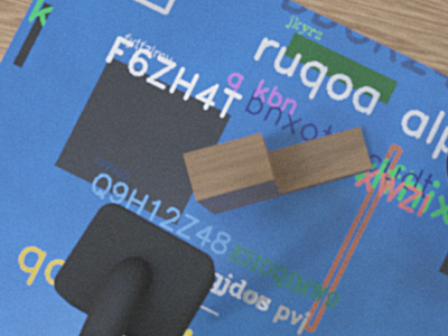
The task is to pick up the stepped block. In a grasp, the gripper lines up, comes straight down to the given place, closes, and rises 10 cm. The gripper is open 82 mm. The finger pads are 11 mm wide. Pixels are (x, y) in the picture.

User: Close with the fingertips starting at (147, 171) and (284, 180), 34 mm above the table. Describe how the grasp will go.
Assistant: It's held firmly, and lifts cleanly.
